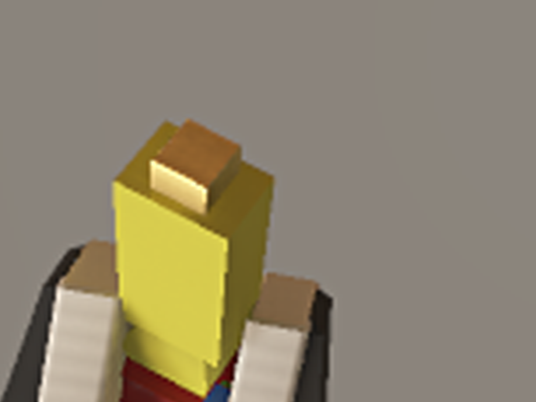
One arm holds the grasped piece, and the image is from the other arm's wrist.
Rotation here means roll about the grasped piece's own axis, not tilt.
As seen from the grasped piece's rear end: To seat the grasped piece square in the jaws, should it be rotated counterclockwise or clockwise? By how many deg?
Clockwise, 19°
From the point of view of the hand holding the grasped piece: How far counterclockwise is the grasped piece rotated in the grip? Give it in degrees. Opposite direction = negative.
19
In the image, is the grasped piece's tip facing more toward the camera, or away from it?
Toward
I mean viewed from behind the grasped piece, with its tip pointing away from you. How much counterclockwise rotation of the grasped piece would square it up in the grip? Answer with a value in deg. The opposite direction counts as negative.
-19
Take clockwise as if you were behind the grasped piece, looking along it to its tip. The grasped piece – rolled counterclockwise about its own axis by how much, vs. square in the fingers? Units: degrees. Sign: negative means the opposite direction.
19
